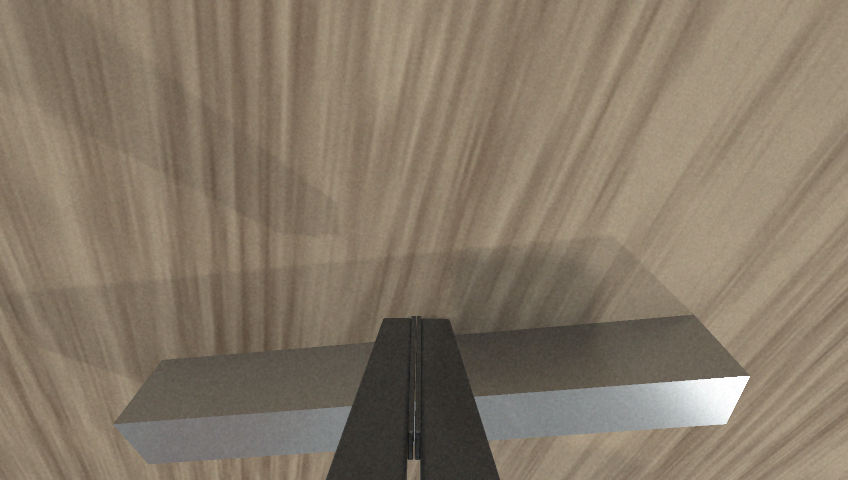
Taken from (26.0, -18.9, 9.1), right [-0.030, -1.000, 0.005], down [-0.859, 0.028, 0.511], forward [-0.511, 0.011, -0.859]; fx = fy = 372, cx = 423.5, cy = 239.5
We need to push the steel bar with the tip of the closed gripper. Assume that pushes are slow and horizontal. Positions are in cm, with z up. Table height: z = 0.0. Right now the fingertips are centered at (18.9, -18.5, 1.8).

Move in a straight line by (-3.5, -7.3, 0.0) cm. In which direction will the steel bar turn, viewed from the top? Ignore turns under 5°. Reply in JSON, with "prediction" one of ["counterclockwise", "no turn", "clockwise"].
{"prediction": "clockwise"}
